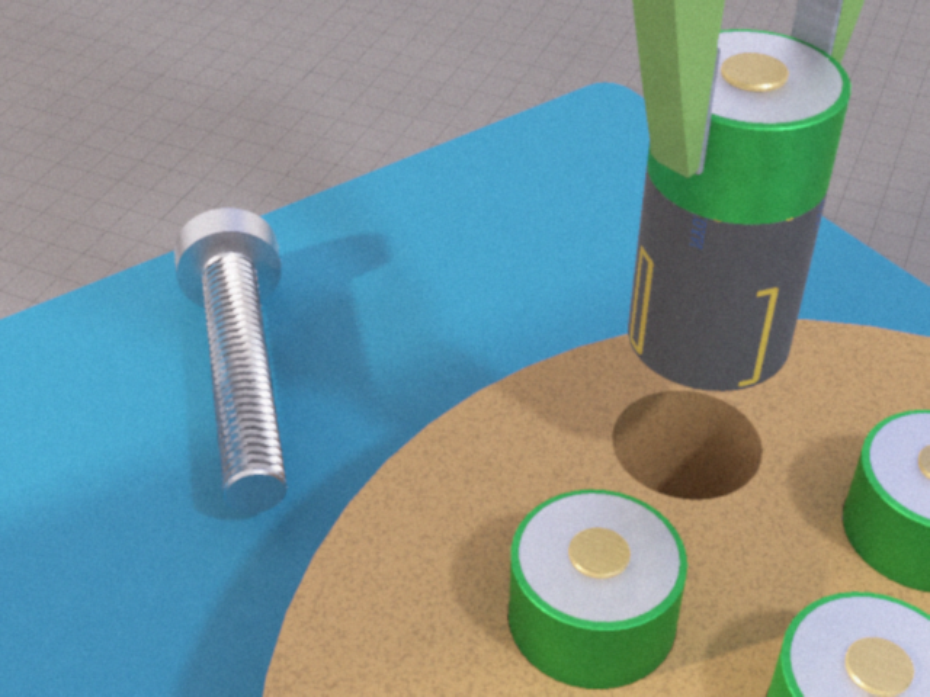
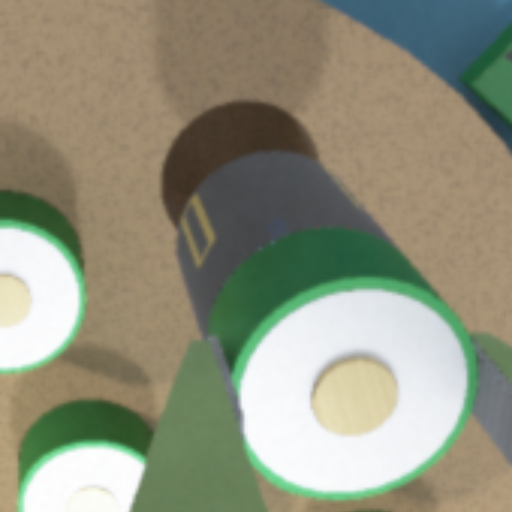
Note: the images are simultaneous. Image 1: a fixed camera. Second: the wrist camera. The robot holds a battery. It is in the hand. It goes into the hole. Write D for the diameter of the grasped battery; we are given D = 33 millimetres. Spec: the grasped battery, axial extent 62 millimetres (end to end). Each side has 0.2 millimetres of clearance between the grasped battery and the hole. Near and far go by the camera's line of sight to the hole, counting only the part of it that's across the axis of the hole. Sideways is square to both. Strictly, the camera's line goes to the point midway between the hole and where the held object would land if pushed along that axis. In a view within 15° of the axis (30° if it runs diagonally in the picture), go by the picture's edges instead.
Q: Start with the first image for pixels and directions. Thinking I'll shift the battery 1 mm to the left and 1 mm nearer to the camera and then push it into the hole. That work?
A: Not yet. That move goes the wrong way. Move the battery 1 mm to the left and 1 mm further from the camera. Then push it straight in.
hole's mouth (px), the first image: (686, 442)
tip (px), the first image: (708, 336)
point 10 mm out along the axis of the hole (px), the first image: (692, 411)
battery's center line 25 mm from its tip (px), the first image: (725, 239)
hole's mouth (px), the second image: (240, 180)
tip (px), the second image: (266, 240)
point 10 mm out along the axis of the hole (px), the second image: (248, 195)
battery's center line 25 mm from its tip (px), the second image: (295, 292)
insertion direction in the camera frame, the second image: [-0.02, -0.43, 0.90]
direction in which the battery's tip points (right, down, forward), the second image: [-0.02, -0.43, 0.90]
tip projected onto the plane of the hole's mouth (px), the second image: (237, 186)
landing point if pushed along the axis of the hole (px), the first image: (688, 447)

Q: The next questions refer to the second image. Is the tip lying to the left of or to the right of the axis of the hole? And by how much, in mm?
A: left, 1 mm

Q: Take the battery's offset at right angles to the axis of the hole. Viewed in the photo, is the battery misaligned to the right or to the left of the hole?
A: Left
